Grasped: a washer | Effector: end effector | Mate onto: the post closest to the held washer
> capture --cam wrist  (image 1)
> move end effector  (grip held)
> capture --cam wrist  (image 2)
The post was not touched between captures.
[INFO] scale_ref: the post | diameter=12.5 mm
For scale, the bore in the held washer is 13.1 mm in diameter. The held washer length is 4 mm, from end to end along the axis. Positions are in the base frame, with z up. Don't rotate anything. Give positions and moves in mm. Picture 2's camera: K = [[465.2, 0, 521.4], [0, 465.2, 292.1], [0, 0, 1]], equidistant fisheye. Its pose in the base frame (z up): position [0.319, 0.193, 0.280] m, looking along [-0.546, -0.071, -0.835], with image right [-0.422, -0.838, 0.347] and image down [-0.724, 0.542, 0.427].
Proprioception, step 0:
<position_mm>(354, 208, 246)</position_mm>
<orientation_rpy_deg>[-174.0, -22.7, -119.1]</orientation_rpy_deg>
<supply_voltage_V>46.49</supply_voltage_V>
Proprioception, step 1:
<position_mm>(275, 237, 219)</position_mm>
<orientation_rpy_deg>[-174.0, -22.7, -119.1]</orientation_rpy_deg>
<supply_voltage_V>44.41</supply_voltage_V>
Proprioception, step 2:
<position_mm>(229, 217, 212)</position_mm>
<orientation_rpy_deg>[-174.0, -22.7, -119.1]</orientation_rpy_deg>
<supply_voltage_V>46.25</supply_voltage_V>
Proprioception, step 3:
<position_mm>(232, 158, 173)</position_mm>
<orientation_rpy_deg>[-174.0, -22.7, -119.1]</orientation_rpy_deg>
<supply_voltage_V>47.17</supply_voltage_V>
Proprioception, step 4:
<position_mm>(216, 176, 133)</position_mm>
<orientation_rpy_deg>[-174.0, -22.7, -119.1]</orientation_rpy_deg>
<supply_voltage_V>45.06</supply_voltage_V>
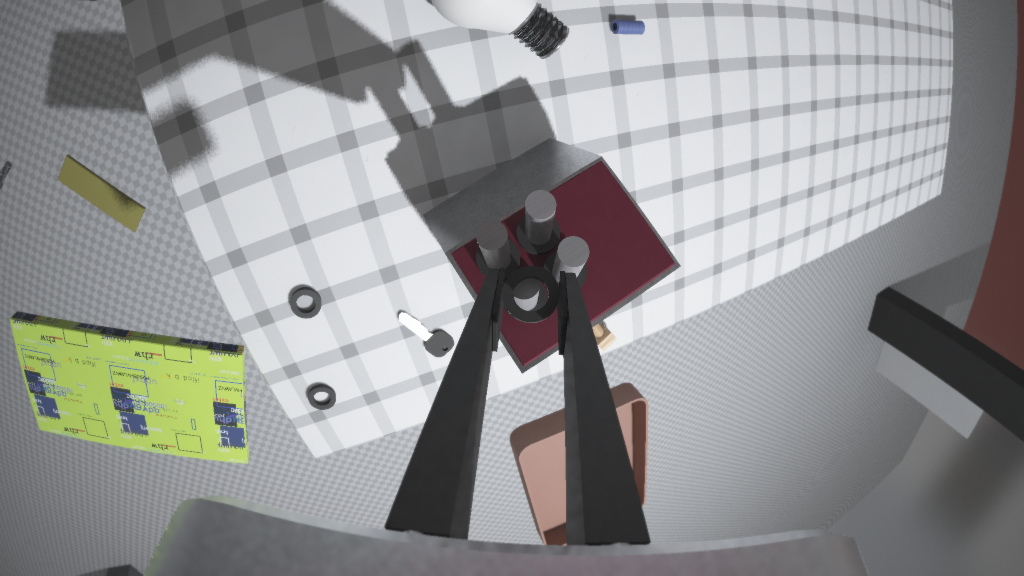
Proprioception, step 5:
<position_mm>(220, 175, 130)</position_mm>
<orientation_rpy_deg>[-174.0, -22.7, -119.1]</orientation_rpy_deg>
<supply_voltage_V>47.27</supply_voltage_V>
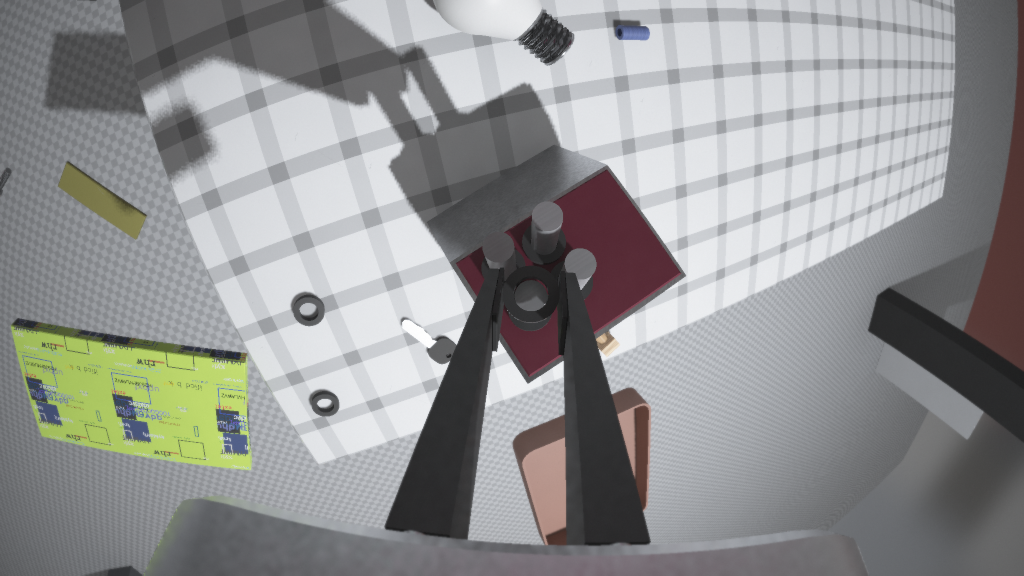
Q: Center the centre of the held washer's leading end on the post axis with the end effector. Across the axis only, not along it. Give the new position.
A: (220, 175, 130)
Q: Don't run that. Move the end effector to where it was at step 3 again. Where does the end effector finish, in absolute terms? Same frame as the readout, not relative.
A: (232, 158, 173)
